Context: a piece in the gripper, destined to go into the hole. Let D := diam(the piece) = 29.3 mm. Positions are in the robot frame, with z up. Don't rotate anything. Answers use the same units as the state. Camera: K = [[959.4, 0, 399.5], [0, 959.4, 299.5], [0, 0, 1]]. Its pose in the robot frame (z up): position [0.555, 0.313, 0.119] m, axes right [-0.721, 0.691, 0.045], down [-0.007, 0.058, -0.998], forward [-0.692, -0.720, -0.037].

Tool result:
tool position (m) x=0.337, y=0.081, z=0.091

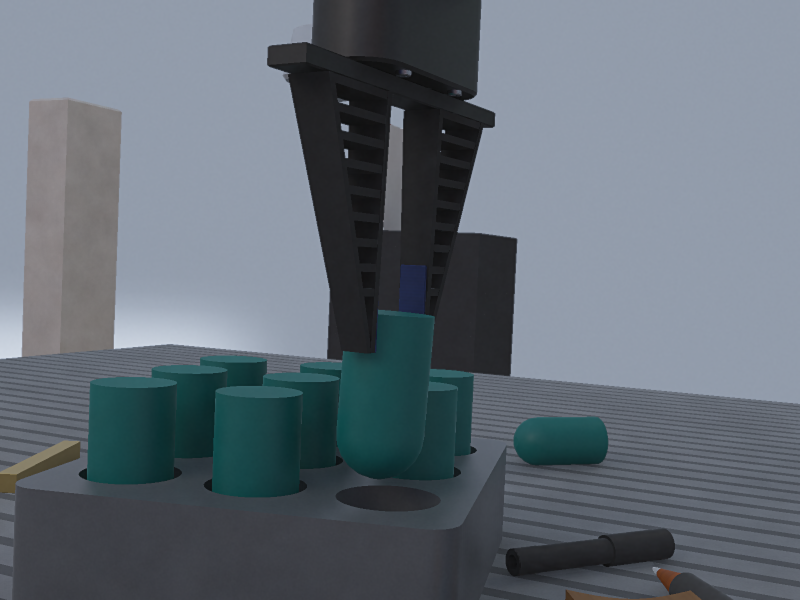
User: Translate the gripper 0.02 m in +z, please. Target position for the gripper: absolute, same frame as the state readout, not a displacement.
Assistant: x=0.337, y=0.081, z=0.111
